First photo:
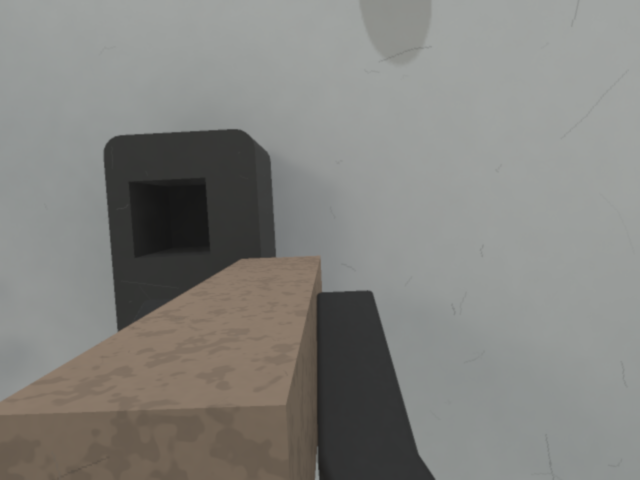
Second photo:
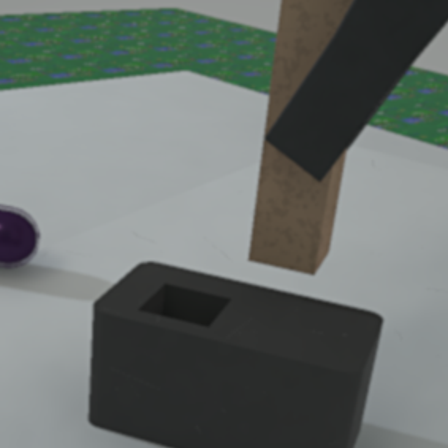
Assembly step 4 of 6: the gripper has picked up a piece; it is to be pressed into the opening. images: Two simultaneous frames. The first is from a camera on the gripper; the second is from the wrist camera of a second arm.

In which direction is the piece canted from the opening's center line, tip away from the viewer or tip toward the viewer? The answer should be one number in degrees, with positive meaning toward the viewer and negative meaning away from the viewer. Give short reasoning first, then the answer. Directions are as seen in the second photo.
Tip at (289,256)
50 mm back along its center line: (318,67)
If it were straight, that would be at (318,66)
The difference has a component of 0.5 px toward the viewer
At about 0.78 px/mm, that's 0.5 / 0.78 = 0.6 mm
Its rear end leans asin(0.6 / 50) = 1° that way, so its tip points away from the viewer
=> -1
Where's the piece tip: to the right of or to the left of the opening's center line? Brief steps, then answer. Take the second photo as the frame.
Tip at (289,256), opening at (185,304)
Gap along the axis ≈ 7.8 mm
Pushed straight in, it lands at (285,282)
Its miss has a component of 95.9 px to the right
Scale that way ≈ 3.78 px/mm
Offset = 95.9 / 3.78 = 25.4 mm
=> Right
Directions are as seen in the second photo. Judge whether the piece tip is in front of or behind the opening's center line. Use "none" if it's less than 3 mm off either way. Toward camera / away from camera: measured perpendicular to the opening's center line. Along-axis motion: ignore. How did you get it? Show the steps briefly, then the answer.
The second photo: tip at (289,256), opening at (185,304)
The first photo: tip at (283,296), opening at (169,218)
Let g be the gap along the axis, d the offset away from the second photo's camera, and s the offset to the right in the second photo
s ≈ 25.4 mm
In the second photo it looks 15.6 mm out along the axis: 0.9 g + 0.43 d - 0.03 s = 15.6
In the first photo it looks -23.1 mm out along the axis: 0.31 g - 0.93 d - 0.21 s = -23.1
Solving: g = 7.8 mm, d = 21.7 mm
=> Behind
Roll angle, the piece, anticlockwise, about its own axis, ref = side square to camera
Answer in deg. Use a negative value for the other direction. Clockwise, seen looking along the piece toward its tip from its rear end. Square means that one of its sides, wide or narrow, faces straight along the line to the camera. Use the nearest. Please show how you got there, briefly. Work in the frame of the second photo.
Across its tip, its midline runs from (257,249) to (321,263)
Square to the camera, that would run from (256,251) to (322,261)
So it's rolled about 11° clockwise
=> -11
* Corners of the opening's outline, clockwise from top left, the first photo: (128,181), (205,177), (210,254), (134,258)
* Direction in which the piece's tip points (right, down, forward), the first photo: [0.02, -0.07, 1.00]
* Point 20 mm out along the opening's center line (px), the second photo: (193,230)
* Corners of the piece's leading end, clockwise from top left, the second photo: (266,238), (329,252), (314,275), (247,260)
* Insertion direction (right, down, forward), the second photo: [-0.10, 0.87, 0.48]
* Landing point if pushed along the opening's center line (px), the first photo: (285,290)
